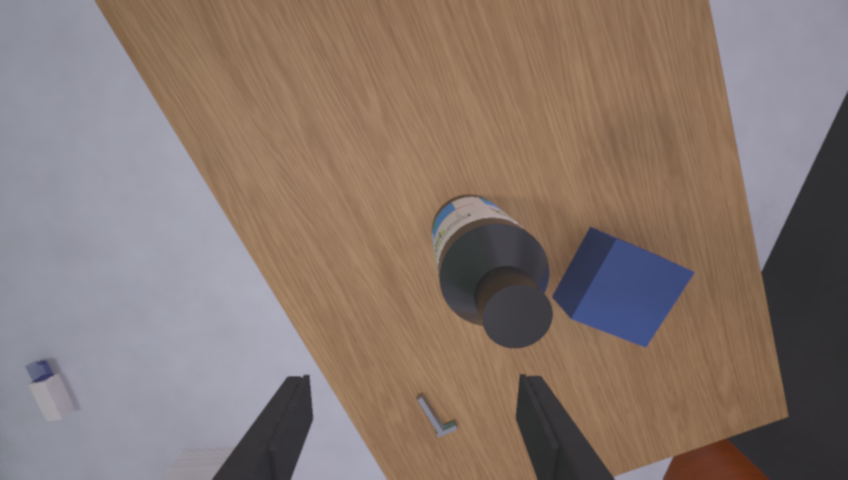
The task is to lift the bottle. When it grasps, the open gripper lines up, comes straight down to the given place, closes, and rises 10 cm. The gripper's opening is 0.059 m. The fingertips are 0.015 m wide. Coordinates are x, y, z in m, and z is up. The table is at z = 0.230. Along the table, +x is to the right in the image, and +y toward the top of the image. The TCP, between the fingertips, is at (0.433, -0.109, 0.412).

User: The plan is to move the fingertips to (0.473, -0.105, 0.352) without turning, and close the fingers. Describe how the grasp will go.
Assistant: It's held firmly, and lifts cleanly.

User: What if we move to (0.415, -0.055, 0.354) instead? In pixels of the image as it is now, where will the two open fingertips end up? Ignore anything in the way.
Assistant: (296, 184) and (442, 185)
